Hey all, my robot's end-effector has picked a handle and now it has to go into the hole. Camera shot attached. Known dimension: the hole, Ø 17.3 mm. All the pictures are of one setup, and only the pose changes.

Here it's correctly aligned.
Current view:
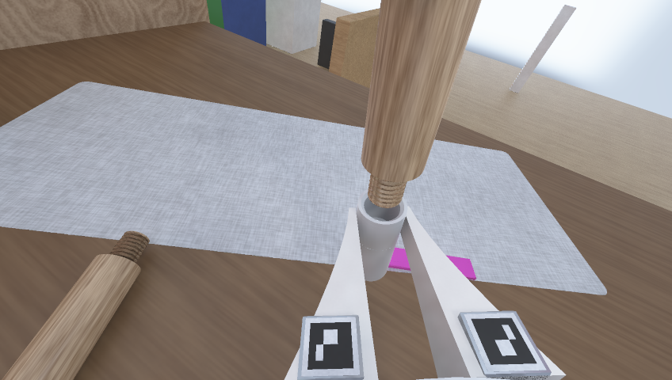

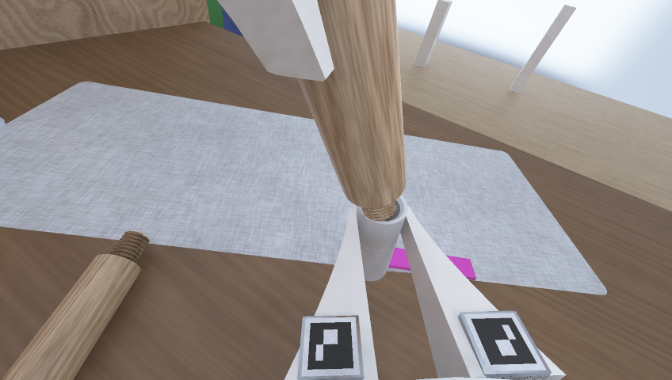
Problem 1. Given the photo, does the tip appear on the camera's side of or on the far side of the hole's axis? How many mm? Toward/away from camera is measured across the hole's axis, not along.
camera's side, 3.6 mm

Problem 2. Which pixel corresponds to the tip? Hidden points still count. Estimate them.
(379, 206)

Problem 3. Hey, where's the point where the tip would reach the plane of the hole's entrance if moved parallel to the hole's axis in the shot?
(378, 209)

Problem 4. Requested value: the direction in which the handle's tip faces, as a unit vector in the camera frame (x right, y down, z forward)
[0.24, 0.53, 0.81]

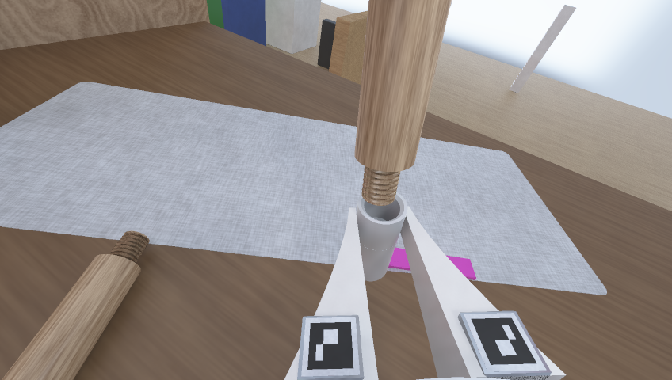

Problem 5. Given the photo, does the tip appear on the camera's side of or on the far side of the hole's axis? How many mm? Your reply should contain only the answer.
far side, 0.9 mm

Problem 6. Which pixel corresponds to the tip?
(378, 196)

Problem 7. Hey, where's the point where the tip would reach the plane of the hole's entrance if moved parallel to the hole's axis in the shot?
(376, 201)

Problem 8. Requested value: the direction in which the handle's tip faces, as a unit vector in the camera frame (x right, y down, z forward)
[-0.03, 0.82, 0.58]
